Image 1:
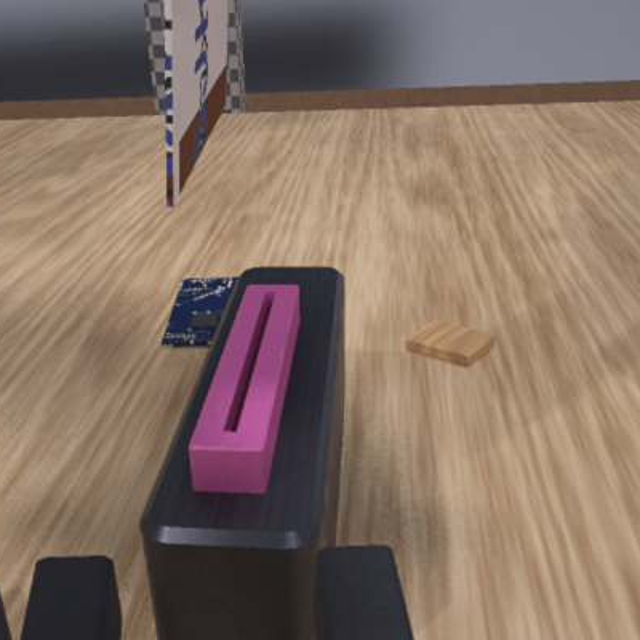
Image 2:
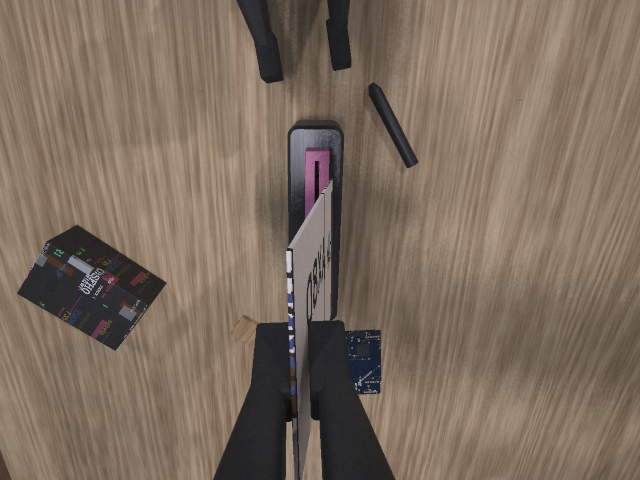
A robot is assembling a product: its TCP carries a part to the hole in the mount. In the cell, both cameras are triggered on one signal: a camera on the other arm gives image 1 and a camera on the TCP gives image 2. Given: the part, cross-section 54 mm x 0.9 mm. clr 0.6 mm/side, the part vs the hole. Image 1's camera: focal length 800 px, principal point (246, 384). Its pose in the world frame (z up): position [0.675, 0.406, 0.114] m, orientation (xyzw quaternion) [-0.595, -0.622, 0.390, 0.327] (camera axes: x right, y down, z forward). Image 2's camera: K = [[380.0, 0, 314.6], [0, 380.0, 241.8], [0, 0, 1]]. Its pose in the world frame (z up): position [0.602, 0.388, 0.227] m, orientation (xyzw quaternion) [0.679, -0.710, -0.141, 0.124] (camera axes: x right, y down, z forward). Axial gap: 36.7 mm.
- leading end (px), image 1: (201, 147)
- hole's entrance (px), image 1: (253, 350)
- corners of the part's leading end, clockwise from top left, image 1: (220, 106), (225, 106), (175, 204), (168, 204)
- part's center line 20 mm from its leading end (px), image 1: (203, 12)
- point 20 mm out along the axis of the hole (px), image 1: (247, 245)
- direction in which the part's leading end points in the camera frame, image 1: [-0.04, 0.83, 0.55]
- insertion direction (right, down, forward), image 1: [0.06, 0.87, 0.48]
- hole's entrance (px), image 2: (316, 217)
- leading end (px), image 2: (331, 246)
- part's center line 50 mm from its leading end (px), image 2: (316, 302)
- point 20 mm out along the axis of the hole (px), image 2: (315, 231)
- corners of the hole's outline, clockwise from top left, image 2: (314, 161), (319, 161), (317, 268), (313, 268)
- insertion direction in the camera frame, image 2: [0.02, -0.37, 0.93]
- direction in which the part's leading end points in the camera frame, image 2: [0.12, -0.30, 0.95]
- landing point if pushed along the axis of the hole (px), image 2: (329, 218)
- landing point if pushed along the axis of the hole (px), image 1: (218, 350)

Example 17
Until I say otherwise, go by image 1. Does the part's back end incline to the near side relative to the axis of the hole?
yes

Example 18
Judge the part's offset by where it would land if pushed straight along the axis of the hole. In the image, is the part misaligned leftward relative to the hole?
Yes

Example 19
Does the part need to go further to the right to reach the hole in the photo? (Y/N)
Y

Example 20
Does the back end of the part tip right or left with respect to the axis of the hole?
right

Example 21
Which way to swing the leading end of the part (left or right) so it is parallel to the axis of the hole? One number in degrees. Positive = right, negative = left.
5

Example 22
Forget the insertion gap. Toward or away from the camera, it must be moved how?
Toward the camera

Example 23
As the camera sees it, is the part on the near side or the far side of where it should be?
the far side

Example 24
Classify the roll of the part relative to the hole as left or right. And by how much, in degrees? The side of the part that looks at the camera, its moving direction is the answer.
right, 2°

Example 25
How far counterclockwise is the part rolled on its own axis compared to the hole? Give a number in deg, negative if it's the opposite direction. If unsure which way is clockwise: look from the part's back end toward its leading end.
2
